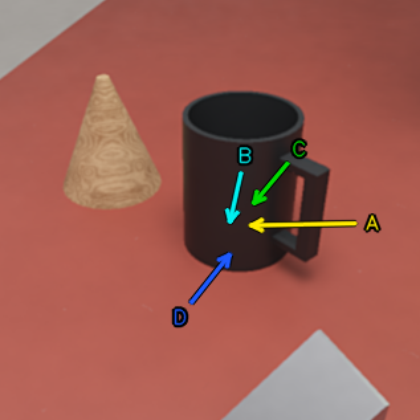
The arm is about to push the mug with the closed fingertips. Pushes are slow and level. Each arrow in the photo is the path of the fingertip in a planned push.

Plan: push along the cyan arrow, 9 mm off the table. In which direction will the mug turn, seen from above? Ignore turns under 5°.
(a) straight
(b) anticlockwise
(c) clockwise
b

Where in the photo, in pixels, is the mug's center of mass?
[245, 192]

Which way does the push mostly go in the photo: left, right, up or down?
down
